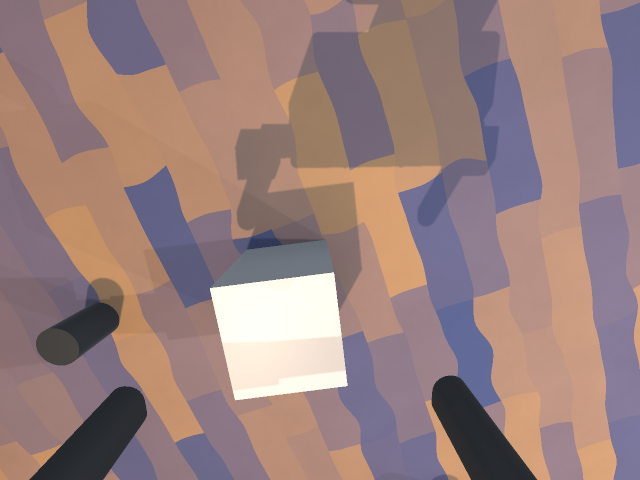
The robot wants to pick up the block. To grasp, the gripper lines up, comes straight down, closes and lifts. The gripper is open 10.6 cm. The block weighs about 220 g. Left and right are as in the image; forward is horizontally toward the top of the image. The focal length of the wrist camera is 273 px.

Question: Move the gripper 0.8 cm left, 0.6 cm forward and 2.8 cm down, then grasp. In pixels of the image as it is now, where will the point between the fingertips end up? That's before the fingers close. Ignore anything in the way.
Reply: (278, 342)

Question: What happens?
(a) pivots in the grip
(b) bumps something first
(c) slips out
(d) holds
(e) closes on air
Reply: e

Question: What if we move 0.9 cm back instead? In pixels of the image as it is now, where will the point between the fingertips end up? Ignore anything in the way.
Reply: (291, 419)
